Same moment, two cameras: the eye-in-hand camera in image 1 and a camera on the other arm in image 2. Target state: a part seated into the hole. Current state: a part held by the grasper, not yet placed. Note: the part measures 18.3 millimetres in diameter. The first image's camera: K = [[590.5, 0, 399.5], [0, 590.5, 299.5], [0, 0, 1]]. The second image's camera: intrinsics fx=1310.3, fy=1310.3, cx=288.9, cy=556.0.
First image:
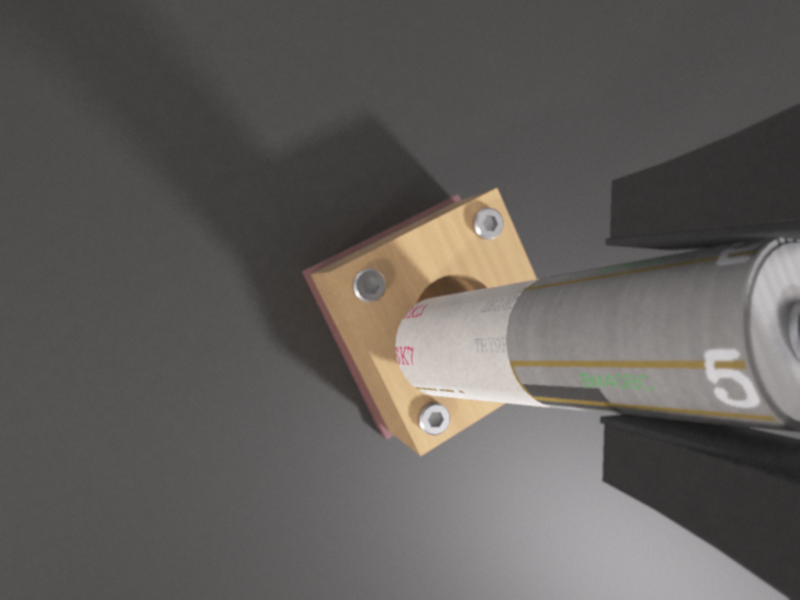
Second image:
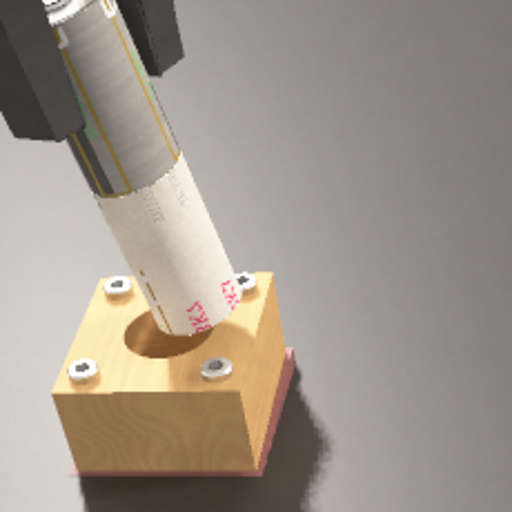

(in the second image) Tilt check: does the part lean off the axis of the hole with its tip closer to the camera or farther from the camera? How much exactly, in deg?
2 degrees closer
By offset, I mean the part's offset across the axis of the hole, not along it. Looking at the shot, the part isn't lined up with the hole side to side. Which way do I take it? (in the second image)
Left
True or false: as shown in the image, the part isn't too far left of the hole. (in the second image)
True
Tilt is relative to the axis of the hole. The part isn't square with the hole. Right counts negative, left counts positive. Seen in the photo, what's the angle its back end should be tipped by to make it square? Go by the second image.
-11°
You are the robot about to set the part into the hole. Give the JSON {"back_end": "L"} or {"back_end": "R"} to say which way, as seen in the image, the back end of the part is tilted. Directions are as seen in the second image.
{"back_end": "L"}
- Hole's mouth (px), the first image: [457, 321]
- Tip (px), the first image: [437, 346]
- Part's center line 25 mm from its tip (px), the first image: [523, 342]
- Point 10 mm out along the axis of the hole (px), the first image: [479, 324]
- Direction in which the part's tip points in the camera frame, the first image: [-0.46, 0.09, 0.88]
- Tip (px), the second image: [199, 307]
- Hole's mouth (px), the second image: [168, 330]
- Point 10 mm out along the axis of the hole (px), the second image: [158, 289]
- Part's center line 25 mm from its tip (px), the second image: [150, 203]
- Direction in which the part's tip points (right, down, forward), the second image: [0.33, 0.67, 0.67]
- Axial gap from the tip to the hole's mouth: 4.5 mm
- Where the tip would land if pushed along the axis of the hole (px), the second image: [203, 326]
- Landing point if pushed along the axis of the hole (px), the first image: [429, 344]
